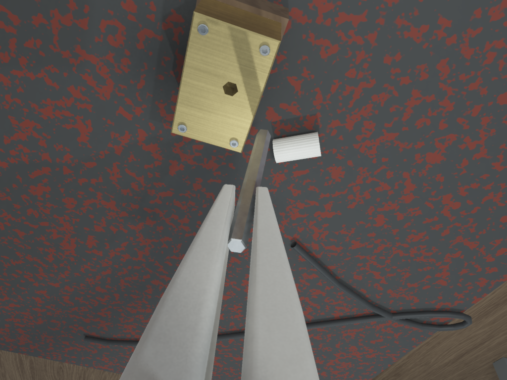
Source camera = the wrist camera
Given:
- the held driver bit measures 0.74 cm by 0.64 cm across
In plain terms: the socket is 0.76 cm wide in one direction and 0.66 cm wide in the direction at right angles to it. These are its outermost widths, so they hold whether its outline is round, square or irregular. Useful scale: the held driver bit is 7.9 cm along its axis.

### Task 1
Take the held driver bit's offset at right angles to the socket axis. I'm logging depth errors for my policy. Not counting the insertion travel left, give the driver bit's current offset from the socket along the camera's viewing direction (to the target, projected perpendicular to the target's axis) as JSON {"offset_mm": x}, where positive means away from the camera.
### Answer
{"offset_mm": 21.0}
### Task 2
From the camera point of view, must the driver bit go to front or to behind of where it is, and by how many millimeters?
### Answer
To front, 21.0 mm
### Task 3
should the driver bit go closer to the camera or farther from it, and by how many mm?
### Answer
closer to the camera, 21.0 mm
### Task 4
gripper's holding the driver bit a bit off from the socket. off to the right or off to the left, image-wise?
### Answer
to the right
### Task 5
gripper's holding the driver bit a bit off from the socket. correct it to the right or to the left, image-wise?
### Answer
to the left
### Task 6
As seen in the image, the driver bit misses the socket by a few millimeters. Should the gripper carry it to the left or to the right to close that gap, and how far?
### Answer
To the left, 19.7 mm
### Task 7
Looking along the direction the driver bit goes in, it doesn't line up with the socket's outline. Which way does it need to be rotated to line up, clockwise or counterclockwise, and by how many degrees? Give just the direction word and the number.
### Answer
clockwise 15
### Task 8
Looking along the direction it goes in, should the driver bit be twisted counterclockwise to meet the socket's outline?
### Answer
No.
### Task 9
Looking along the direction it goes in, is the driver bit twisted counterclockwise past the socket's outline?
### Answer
Yes.
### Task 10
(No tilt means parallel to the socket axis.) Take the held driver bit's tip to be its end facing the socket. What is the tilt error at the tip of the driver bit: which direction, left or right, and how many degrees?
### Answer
Right, 5°
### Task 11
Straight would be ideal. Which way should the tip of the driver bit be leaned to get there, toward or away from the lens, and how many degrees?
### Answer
Toward the lens, 3°
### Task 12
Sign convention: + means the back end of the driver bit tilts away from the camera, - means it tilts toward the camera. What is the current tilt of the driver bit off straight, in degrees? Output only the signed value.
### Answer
-3
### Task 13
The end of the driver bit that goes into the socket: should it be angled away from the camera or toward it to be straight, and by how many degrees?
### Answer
Toward the camera, 3°
